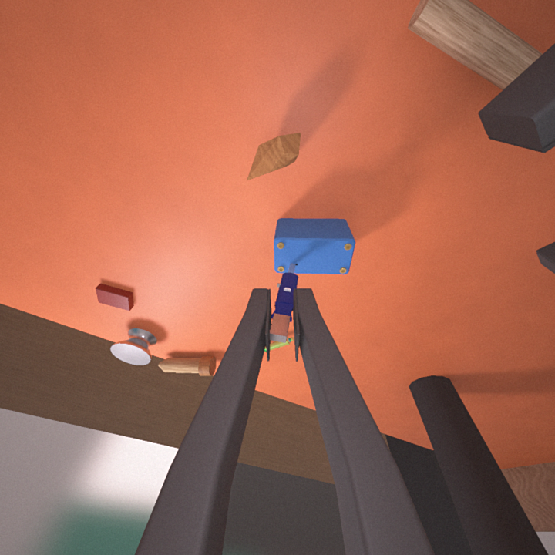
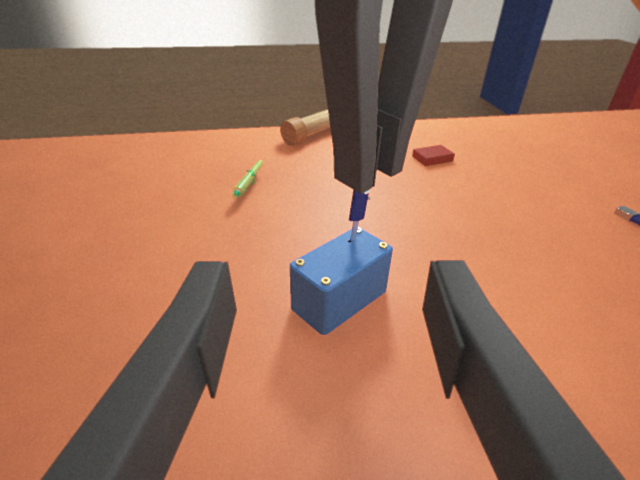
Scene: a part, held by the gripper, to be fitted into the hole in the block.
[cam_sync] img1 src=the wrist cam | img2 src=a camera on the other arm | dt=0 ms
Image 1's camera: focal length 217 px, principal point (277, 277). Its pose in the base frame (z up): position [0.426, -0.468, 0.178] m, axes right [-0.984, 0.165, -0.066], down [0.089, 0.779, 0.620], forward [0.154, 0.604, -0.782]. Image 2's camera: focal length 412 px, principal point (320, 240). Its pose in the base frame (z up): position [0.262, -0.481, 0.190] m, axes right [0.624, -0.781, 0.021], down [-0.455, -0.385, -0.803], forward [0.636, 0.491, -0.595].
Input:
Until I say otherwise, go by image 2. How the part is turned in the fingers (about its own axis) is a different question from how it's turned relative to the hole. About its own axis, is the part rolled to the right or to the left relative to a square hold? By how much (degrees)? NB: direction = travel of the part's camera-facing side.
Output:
Hard to tell from this view: somewhere between 14 degrees left and 30 degrees right. A closer look or another angle would help.

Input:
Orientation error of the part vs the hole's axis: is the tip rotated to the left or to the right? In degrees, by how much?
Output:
Left, 4 degrees

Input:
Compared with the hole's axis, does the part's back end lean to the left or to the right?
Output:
Right

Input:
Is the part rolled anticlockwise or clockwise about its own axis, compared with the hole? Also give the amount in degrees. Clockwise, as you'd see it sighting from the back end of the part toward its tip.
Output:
Unclear from this view: somewhere between 29 degrees clockwise and 14 degrees anticlockwise. A closer look or another angle would help.

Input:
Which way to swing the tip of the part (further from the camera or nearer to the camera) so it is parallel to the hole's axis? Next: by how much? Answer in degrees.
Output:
Further, 4 degrees
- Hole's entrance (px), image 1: (294, 264)
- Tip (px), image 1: (292, 264)
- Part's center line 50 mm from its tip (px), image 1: (283, 310)
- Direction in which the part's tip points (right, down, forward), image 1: [0.17, -0.61, 0.77]
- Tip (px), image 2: (352, 239)
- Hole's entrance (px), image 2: (350, 240)
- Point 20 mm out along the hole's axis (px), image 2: (352, 213)
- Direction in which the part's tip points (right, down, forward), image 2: [-0.10, 0.84, 0.54]
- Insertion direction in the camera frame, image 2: [-0.02, 0.80, 0.60]
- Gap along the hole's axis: 0.4 mm
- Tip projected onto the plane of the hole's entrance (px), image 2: (352, 240)
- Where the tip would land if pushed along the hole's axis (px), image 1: (292, 263)

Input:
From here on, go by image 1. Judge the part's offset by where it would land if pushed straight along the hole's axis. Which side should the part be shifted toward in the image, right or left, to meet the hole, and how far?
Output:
Right, 1.2 mm

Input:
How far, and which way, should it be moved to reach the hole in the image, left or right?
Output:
1.2 mm right
